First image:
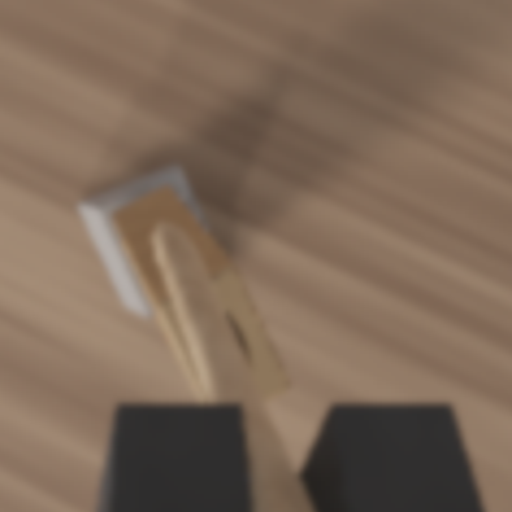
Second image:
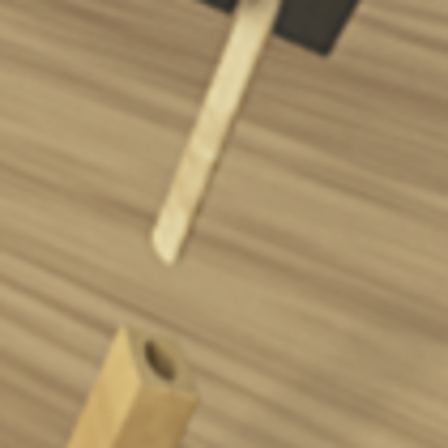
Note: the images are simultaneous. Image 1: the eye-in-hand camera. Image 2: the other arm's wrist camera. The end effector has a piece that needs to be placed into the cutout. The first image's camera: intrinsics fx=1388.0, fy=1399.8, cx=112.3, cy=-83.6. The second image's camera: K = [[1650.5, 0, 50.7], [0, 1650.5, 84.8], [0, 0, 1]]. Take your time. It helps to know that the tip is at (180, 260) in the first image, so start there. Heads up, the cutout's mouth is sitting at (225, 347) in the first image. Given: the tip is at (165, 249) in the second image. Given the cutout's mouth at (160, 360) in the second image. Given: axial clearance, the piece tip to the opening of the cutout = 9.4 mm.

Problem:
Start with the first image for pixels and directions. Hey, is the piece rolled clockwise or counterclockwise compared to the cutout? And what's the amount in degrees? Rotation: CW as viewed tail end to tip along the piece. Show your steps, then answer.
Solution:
Across its tip, its midline runs from (169, 266) to (191, 254)
Matched to the cutout, that would run from (168, 265) to (191, 254)
So it's rolled about 2° counterclockwise
Answer: counterclockwise, 2°
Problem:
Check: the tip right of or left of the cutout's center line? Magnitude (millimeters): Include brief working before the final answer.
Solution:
Tip at (180, 260), cutout at (225, 347)
Gap along the axis ≈ 9.4 mm
Pushed straight in, it lands at (165, 237)
Its miss has a component of 59.6 px left
Scale that way ≈ 10.02 px/mm
Offset = 59.6 / 10.02 = 5.9 mm
Answer: left, 5.9 mm
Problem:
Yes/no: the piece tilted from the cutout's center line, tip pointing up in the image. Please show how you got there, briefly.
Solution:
Tip at (180, 260)
30 mm back along its center line: (236, 401)
If it were straight, that would be at (247, 362)
The difference has a component of 39.0 px down in the image
At about 14.39 px/mm, that's 39.0 / 14.39 = 2.7 mm
Its tail end leans asin(2.7 / 30) = 5° that way, so its tip points up in the image
Answer: yes
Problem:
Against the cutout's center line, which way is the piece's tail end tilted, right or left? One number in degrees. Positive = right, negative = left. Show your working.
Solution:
Tip at (180, 260)
30 mm back along its center line: (236, 401)
If it were straight, that would be at (247, 362)
The difference has a component of 10.3 px left
At about 14.02 px/mm, that's 10.3 / 14.02 = 0.7 mm
Its tail end leans asin(0.7 / 30) = 1° that way, so its tip points right
Answer: -1
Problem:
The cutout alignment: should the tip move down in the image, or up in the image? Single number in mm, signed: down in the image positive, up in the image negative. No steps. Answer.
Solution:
10.9
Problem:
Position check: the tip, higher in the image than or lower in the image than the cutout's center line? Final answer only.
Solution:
higher
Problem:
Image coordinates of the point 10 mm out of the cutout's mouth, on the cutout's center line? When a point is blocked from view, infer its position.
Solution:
(245, 380)
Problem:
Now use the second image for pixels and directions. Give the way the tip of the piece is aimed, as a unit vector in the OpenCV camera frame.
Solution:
[-0.29, 0.85, 0.43]
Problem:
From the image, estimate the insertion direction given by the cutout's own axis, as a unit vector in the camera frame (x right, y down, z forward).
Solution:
[-0.34, 0.87, 0.36]
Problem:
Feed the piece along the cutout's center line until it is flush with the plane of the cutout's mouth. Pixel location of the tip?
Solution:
(140, 307)
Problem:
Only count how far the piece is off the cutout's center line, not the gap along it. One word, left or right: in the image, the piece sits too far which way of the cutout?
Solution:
left
